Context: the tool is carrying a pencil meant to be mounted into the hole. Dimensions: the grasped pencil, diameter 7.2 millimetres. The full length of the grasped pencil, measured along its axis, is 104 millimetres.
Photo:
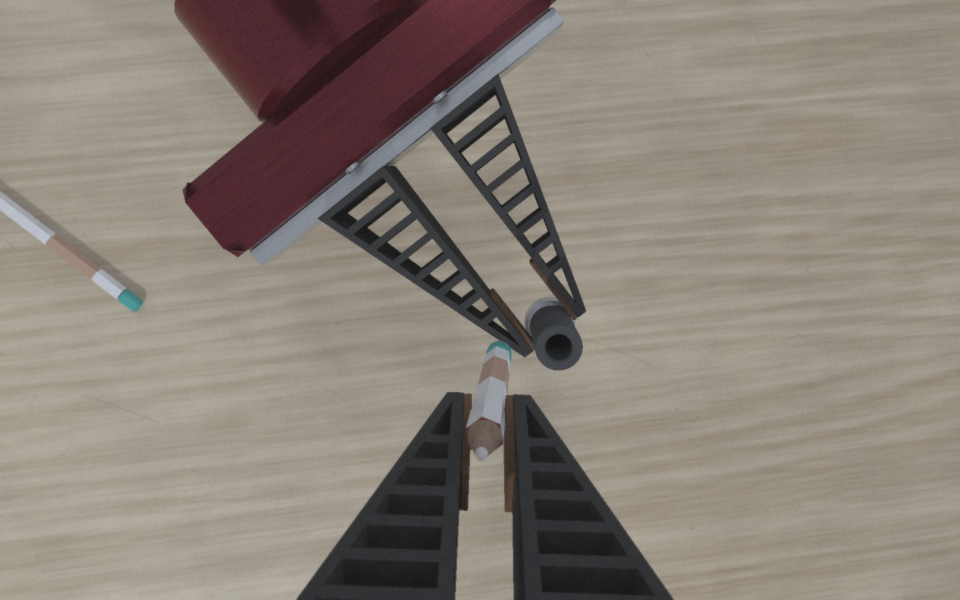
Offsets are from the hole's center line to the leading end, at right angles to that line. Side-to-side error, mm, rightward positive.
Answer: -17.7 mm
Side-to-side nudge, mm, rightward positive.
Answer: 17.7 mm
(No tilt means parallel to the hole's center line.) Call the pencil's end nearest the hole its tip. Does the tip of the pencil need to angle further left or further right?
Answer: Further left
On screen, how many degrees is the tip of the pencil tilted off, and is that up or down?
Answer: 4°, down
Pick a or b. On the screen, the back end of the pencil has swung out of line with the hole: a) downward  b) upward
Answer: b
